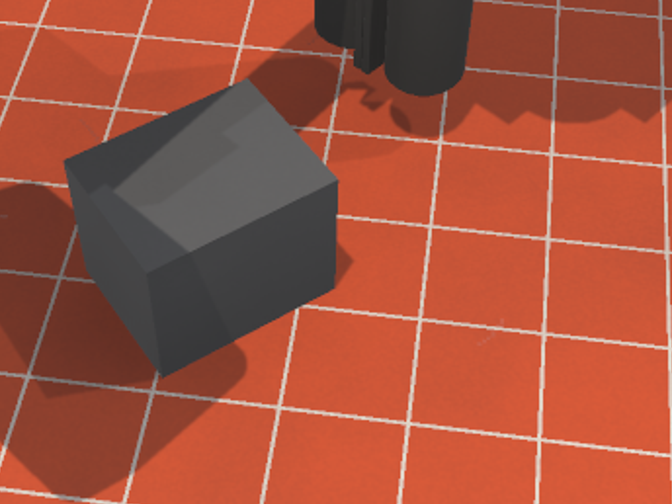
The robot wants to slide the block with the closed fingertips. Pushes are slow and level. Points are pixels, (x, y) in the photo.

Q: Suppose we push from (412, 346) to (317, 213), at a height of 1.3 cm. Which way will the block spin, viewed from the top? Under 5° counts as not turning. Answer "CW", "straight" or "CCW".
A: CCW
